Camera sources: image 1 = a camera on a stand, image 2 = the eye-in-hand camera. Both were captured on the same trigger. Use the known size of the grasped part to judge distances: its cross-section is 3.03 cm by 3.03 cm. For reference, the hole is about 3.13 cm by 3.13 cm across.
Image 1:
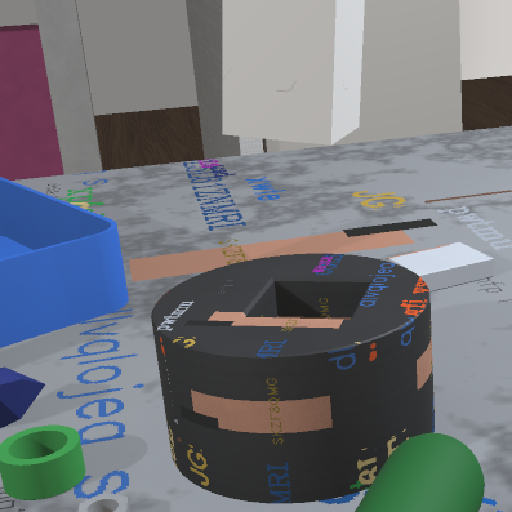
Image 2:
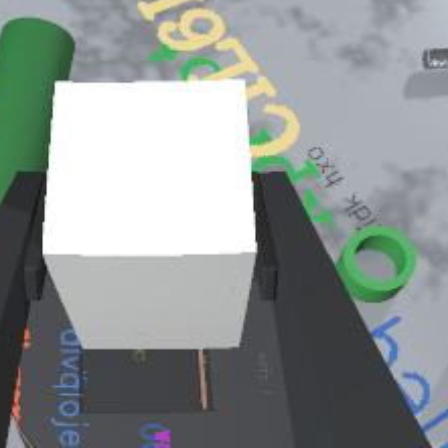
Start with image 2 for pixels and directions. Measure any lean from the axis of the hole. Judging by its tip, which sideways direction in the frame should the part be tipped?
Left

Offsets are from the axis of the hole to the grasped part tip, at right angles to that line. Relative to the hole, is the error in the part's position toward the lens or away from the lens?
Away from the lens

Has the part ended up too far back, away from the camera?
Yes

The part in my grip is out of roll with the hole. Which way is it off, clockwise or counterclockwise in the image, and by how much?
Clockwise, by 2°.

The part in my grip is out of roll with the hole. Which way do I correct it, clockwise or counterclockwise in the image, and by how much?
Counterclockwise, by 2°.

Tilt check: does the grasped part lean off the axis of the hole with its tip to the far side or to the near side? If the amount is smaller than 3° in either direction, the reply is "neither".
far side

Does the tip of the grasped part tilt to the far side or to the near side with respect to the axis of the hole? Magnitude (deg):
far side, 4°
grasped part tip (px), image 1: [293, 130]
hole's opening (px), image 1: [309, 296]
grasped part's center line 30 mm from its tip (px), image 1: [296, 19]
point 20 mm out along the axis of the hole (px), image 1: [304, 233]
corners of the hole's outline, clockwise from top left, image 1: [273, 277], [370, 279], [349, 317], [243, 315]
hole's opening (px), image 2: [146, 353]
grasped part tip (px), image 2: [160, 281]
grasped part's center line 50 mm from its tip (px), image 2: [151, 187]
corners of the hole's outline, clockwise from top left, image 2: [82, 299], [205, 297], [214, 407], [82, 410]
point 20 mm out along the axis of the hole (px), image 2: [151, 331]
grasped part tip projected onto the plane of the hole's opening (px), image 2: [146, 348]
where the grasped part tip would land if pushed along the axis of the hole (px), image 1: [307, 298]

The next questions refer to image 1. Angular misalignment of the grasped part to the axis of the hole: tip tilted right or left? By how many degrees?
left, 6°

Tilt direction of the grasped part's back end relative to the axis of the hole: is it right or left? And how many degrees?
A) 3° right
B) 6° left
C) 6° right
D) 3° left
C
